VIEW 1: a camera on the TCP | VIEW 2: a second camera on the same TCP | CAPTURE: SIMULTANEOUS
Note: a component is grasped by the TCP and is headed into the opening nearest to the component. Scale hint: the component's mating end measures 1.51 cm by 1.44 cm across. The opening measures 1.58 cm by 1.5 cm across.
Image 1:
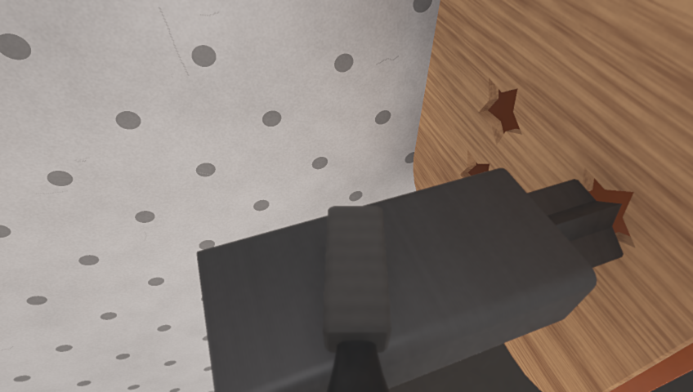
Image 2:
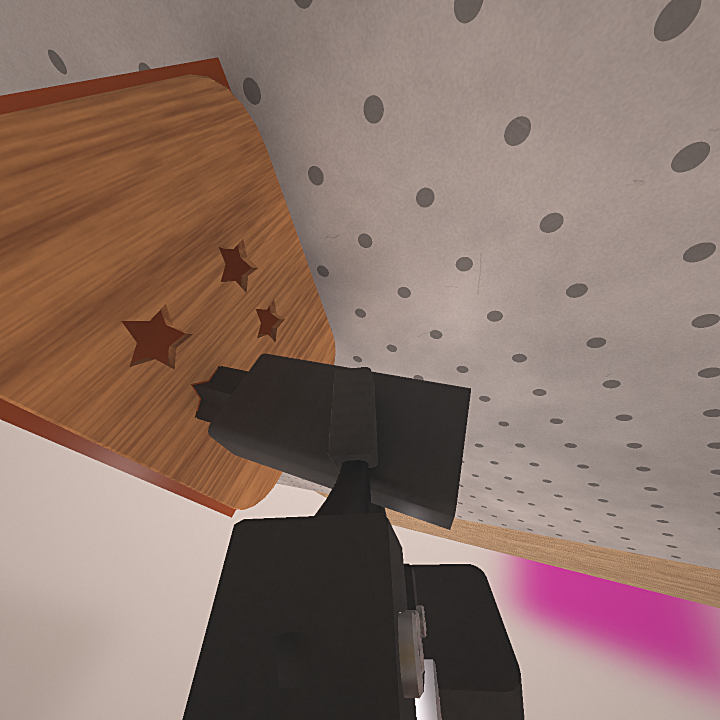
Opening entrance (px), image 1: (598, 211)
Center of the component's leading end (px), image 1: (591, 220)
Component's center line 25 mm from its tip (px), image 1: (469, 260)
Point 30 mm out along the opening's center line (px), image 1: (450, 260)
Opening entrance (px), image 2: (214, 393)
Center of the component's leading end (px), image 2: (214, 393)
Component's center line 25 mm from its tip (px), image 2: (288, 412)
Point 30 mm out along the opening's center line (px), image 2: (303, 415)
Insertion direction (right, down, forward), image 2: [-0.92, -0.14, 0.35]
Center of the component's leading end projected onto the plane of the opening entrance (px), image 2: (210, 392)
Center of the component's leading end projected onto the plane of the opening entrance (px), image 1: (598, 218)

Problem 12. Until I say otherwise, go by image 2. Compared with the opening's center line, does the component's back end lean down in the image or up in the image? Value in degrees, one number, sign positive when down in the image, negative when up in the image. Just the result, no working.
0

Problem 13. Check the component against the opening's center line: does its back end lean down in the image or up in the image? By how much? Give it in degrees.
0°

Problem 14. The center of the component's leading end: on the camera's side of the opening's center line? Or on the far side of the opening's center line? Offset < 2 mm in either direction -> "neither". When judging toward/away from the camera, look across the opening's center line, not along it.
neither

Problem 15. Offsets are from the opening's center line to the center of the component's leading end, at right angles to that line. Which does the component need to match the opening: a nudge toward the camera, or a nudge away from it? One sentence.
It needs a nudge away from the camera.

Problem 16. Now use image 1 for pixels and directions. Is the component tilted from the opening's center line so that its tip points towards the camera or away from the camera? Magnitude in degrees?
0°

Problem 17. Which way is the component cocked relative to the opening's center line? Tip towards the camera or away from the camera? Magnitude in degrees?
0°

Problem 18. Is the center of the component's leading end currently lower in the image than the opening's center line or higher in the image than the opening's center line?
Lower

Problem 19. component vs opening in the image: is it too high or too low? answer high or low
low
